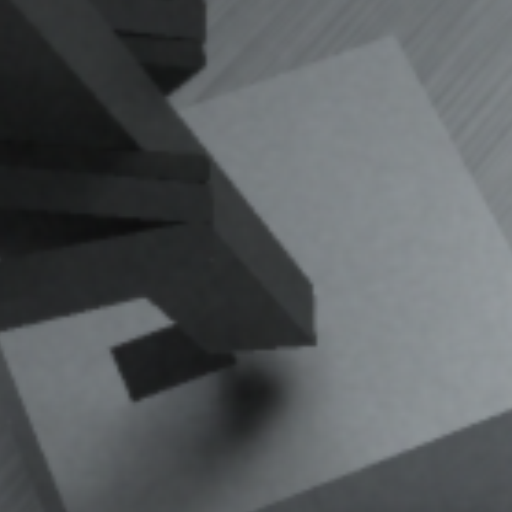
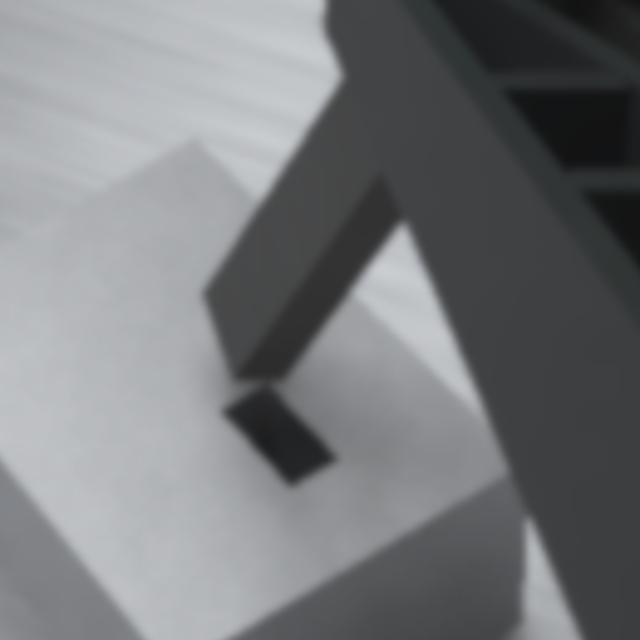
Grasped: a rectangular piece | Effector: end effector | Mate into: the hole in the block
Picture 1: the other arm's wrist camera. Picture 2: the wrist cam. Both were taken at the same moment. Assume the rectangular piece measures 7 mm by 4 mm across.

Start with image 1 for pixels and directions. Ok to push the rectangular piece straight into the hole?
Not yet. Tilt the rectangular piece's rear end 10.3° right and 16.9° away from the camera, pivoting on its tip. Twist it 21.7° counterclockwise, as seen from its rear end. Move the rectangular piece 6.0 mm left. Then guide it straight in.
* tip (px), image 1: (262, 320)
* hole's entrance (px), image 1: (173, 355)
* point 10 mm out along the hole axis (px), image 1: (163, 279)
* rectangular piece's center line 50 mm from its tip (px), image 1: (65, 112)
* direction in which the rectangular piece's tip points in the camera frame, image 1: [0.14, 0.27, 0.95]
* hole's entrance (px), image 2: (278, 434)
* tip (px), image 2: (241, 338)
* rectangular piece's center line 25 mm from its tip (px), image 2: (354, 175)
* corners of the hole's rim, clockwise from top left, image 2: (218, 410), (267, 382), (340, 459), (290, 488)
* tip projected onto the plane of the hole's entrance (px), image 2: (243, 364)
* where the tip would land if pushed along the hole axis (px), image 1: (264, 347)

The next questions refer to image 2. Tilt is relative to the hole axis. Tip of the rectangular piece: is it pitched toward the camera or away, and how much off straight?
Away, 4.5°

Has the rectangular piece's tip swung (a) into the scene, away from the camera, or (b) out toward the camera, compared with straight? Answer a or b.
a
